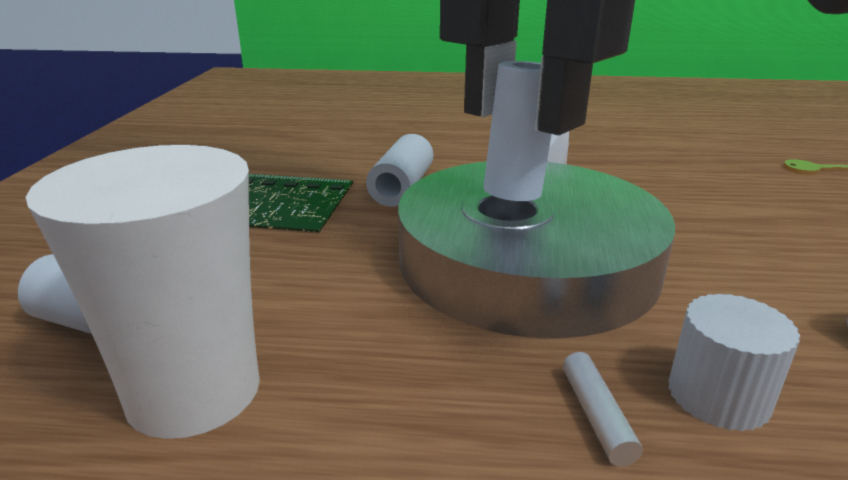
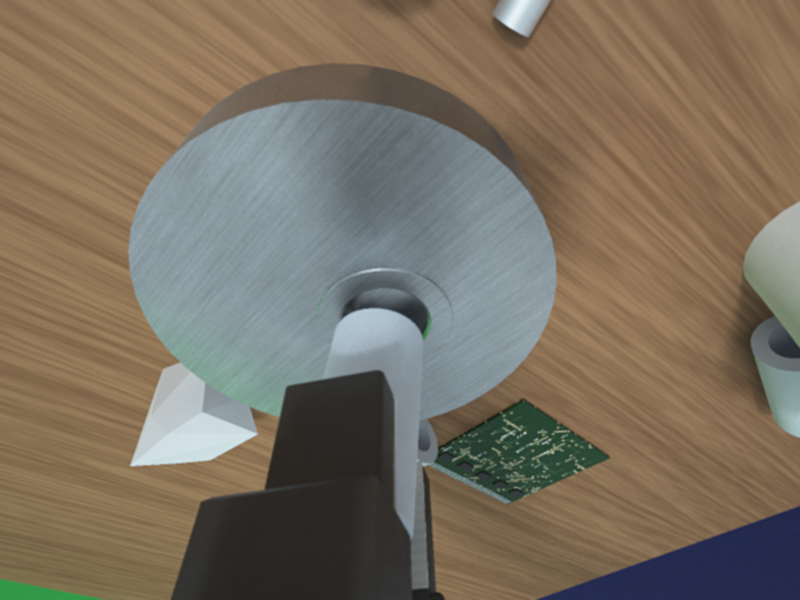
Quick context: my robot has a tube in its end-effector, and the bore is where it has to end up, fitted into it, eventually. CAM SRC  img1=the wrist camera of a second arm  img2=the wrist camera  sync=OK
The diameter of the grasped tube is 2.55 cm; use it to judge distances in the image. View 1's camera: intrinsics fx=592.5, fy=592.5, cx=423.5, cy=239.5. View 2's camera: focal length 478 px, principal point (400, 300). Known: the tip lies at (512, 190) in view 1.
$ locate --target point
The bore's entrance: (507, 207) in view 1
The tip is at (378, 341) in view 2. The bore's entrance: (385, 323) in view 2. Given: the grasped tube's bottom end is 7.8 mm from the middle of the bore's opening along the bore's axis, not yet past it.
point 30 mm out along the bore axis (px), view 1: (512, 142)
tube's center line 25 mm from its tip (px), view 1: (520, 134)
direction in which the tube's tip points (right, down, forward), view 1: [-0.07, 0.90, 0.43]
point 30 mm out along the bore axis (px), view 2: (383, 406)
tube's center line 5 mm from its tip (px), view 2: (376, 354)
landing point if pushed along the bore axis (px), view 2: (379, 322)
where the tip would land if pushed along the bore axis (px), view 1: (511, 206)
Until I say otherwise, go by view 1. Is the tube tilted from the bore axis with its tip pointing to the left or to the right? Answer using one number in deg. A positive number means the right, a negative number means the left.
-4
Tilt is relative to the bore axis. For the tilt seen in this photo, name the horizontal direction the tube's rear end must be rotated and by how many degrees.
Left, 4°
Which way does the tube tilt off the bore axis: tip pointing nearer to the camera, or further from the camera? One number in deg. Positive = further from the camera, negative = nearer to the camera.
-3
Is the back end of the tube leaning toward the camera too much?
No
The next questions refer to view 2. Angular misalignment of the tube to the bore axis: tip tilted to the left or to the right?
right
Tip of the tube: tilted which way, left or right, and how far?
5° to the right
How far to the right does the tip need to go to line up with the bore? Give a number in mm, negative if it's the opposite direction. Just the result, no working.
1.8
